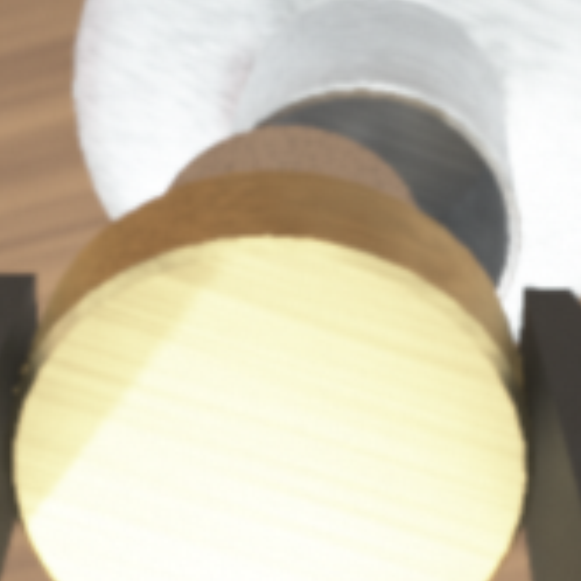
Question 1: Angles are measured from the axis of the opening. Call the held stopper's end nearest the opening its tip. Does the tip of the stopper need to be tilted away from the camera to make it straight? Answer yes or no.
yes
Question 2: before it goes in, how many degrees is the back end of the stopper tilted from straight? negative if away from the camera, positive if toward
-4°
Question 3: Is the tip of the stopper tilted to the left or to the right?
The tip is tilted to the left.
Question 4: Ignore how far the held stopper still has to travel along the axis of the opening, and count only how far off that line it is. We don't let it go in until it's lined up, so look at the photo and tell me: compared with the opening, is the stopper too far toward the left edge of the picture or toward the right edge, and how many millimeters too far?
Toward the left edge, 7 mm
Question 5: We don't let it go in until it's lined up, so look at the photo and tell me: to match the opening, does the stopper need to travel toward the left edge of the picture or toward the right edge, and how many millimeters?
Toward the right edge, 7 mm
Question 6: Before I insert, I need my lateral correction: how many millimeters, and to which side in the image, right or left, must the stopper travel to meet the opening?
7 mm, right
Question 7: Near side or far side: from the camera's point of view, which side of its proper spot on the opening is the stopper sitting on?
Far side
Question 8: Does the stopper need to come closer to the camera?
Yes.
